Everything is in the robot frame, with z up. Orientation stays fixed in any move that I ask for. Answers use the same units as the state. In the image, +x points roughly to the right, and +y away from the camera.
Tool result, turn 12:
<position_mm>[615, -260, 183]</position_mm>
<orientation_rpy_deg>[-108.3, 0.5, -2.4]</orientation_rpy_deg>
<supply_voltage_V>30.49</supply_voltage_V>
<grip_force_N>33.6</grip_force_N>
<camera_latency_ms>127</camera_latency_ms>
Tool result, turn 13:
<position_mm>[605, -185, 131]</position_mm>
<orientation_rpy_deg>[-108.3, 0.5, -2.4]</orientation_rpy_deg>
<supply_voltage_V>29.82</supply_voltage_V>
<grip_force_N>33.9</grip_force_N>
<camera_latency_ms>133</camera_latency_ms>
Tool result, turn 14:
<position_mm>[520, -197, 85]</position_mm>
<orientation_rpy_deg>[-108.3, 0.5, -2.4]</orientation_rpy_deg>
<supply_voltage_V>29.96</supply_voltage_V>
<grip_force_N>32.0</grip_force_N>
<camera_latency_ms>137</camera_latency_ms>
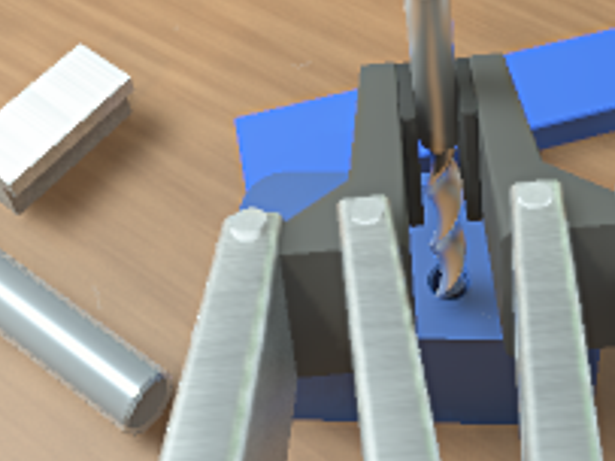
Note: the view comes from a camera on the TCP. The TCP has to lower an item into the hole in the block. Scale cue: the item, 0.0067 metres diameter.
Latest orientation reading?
[-108.3, 0.5, -2.4]
